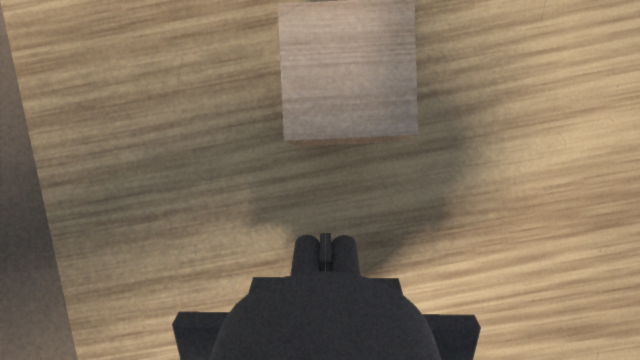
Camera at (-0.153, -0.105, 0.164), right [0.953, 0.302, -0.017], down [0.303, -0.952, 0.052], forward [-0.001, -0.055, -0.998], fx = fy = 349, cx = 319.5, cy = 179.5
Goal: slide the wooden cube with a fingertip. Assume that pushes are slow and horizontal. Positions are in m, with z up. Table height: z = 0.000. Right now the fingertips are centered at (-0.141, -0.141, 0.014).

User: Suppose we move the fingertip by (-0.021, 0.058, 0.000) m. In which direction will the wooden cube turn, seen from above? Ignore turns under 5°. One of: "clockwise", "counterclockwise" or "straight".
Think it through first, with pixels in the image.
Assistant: The push goes from (325, 249) to (320, 107).
In the image, it goes mostly up.
The center of mass is at (344, 84). Projected to the push's height, it's at (343, 88).
The push's line passes left of the center of mass.
Pushing up, left of the center of mass, turns it clockwise.
Answer: clockwise

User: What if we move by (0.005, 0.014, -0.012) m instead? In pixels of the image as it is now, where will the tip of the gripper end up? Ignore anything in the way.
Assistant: (344, 219)

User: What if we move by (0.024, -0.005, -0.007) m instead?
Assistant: (372, 273)
